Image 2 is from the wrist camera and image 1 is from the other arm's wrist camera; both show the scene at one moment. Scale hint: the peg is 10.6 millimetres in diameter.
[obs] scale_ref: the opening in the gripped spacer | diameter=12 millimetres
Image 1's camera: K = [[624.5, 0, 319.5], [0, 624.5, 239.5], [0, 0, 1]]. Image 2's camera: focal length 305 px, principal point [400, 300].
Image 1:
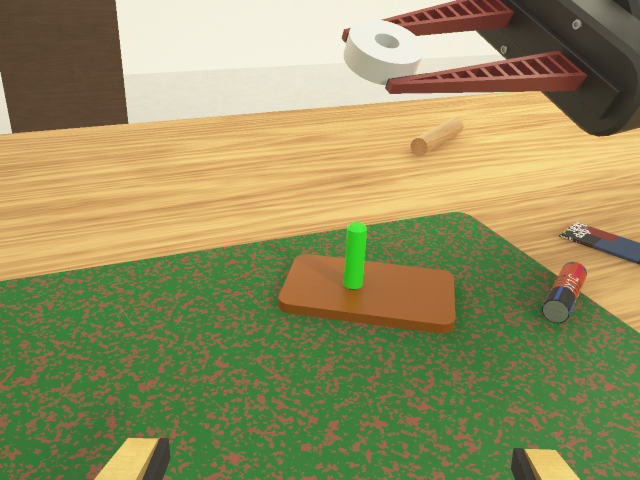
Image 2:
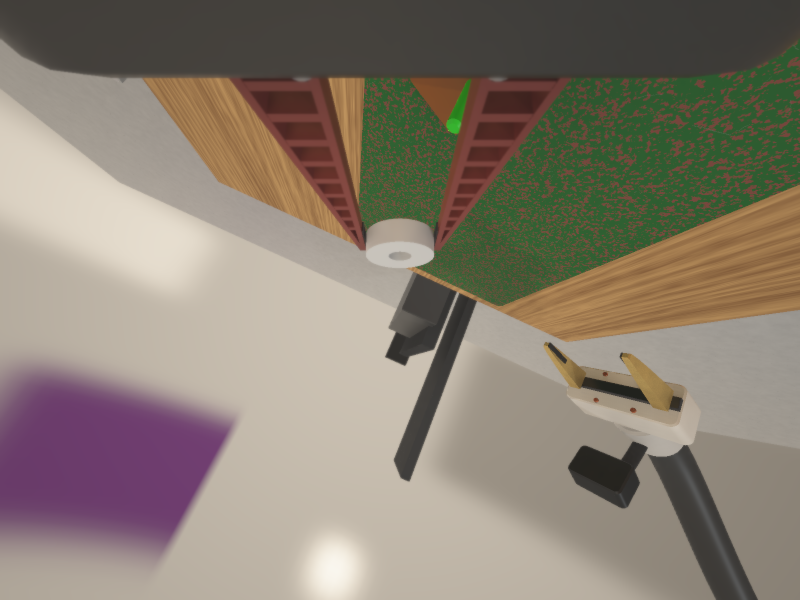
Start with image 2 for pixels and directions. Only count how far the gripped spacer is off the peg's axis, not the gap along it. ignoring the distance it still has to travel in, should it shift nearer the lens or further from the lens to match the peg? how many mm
further from the lens, 5.8 mm

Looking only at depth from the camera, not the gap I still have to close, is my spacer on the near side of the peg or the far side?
It's on the near side.

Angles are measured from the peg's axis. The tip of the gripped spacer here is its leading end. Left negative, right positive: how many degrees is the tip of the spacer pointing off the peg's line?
-23°

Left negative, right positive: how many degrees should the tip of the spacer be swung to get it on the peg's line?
23°

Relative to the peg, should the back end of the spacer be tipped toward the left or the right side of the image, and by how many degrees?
Toward the left side, 23 degrees
